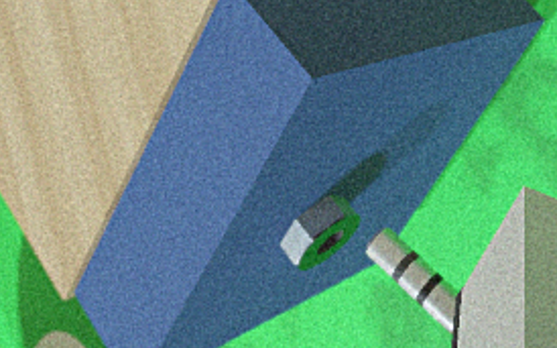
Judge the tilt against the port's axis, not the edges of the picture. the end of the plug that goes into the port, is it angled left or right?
left
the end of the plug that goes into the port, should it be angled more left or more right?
right
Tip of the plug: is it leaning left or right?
Left.
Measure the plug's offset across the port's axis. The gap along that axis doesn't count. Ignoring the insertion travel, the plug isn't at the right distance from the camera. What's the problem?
It's too close to the camera.
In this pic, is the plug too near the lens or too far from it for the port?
Too near
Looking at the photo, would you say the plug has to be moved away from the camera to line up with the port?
Yes
